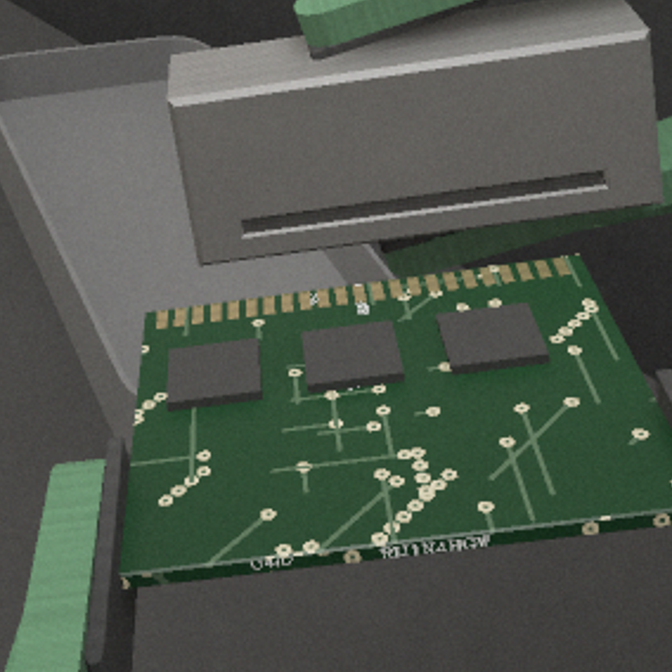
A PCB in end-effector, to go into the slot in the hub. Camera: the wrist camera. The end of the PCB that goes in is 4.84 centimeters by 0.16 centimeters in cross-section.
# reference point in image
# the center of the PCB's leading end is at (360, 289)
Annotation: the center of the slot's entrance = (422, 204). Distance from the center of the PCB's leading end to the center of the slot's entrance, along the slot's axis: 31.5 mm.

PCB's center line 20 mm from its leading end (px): (381, 395)
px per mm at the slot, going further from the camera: 6.7
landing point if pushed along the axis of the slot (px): (335, 159)

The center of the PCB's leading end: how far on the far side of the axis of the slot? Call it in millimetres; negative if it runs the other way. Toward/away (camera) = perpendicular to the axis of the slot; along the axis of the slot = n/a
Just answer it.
-9.3

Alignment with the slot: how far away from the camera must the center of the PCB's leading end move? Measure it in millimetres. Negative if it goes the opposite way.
+9.3

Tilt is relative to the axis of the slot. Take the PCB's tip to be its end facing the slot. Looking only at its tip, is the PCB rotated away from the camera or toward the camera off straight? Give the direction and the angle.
Away from the camera, 3°

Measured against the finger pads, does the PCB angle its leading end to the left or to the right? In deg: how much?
0°
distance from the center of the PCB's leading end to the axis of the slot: 13.5 mm
